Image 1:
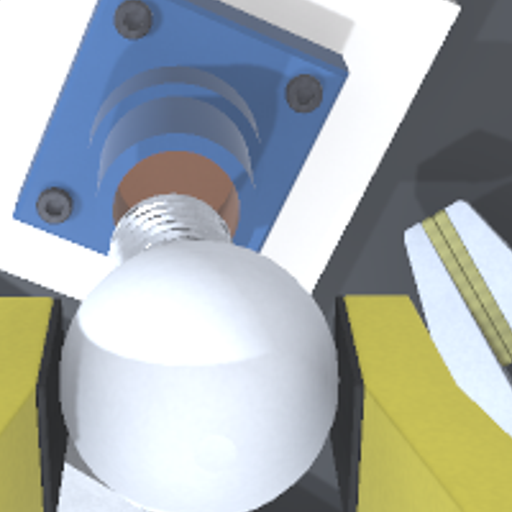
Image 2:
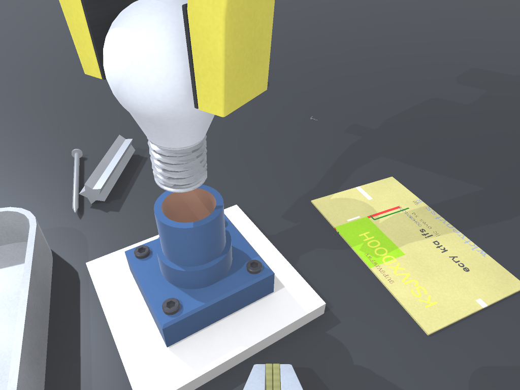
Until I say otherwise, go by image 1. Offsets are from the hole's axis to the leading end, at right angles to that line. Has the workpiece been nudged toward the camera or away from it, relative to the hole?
Away from it

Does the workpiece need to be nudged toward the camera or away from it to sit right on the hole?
Toward it

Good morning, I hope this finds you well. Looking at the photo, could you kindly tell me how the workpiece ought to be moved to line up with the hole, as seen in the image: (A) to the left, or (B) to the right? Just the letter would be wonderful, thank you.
B

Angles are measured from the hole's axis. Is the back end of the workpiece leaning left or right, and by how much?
Right, 5°

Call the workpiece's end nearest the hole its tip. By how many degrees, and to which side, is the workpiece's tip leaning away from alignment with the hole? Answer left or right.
5 degrees, left

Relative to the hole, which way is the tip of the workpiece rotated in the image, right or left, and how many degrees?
Left, 5 degrees

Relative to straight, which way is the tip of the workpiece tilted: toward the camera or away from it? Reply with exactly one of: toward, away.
toward

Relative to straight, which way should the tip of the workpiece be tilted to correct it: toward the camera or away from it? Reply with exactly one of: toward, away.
away
